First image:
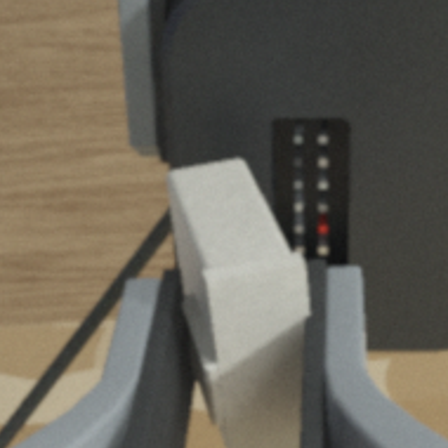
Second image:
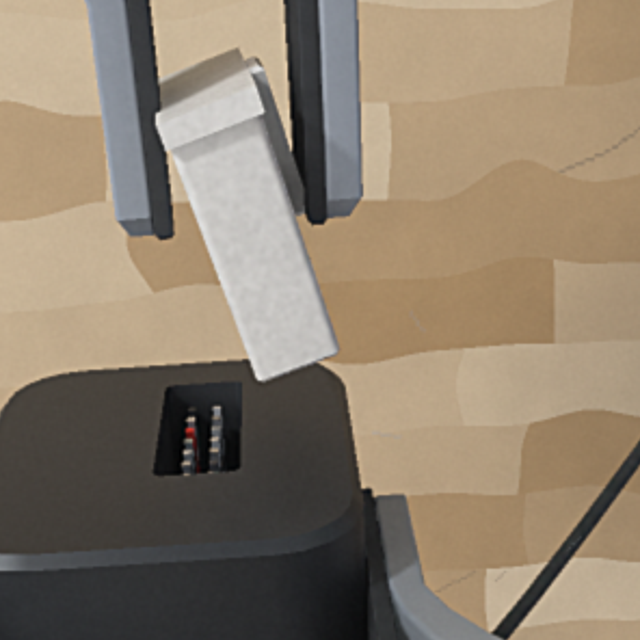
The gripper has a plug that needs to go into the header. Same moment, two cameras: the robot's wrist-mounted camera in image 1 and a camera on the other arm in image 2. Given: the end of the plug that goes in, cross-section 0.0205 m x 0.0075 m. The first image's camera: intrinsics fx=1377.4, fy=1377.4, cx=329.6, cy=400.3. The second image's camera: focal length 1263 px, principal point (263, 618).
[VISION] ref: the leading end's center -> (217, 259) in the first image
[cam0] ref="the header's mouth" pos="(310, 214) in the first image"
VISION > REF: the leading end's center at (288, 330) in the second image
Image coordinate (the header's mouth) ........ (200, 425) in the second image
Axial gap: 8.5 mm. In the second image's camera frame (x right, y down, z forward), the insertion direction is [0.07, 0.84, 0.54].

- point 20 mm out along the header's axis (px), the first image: (306, 317)
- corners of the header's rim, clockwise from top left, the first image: (270, 117), (350, 118), (347, 302), (273, 302)
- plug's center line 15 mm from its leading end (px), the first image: (250, 339)
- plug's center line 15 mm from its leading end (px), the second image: (232, 170)
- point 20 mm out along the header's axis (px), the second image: (177, 211)
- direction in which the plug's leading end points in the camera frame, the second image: [0.33, 0.79, 0.51]
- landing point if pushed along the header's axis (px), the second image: (294, 416)
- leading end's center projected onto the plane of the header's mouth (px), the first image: (223, 219)
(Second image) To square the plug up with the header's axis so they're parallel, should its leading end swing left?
yes
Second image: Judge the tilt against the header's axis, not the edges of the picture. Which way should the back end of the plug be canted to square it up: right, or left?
It should be canted right.
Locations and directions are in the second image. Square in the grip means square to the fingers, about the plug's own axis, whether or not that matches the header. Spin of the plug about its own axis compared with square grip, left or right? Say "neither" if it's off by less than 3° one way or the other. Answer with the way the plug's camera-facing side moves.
neither
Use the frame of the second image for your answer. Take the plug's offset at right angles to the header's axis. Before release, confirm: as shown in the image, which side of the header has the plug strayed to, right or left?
Right
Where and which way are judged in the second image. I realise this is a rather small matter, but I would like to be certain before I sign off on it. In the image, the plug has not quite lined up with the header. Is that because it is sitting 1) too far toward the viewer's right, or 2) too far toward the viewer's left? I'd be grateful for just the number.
1
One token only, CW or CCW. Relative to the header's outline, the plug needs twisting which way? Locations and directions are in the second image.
CW
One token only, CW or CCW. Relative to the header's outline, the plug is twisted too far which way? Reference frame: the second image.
CCW
